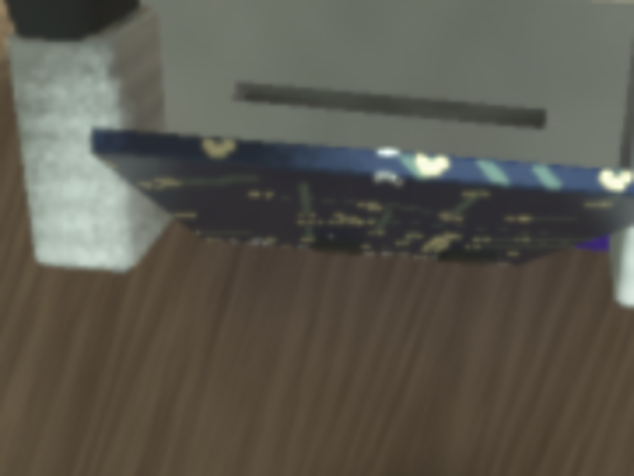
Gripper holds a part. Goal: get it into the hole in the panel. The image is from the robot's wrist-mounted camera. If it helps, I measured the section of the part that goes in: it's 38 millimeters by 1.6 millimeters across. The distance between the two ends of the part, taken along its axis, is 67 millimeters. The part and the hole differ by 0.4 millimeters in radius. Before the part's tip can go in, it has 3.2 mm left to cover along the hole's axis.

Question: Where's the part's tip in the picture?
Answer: [361, 246]
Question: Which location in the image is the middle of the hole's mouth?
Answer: [387, 105]
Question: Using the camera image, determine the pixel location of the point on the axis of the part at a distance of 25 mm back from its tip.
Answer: [370, 227]
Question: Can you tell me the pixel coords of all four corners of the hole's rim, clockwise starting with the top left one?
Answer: [235, 81], [547, 109], [544, 129], [233, 100]
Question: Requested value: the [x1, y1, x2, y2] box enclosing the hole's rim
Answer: [233, 81, 547, 129]
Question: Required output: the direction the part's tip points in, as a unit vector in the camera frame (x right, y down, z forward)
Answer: [-0.03, 0.01, 1.00]
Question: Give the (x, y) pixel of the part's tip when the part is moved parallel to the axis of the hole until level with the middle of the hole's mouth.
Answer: [364, 248]
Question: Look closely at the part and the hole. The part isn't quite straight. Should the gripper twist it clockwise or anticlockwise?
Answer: clockwise
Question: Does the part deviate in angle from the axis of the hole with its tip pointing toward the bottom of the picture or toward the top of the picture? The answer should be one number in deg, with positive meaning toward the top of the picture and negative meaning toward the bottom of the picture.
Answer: 1
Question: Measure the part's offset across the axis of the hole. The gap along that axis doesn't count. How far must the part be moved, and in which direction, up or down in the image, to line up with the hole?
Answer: 18 mm up
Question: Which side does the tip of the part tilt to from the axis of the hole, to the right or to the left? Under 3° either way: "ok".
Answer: left
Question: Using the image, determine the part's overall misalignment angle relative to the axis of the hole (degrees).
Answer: 9
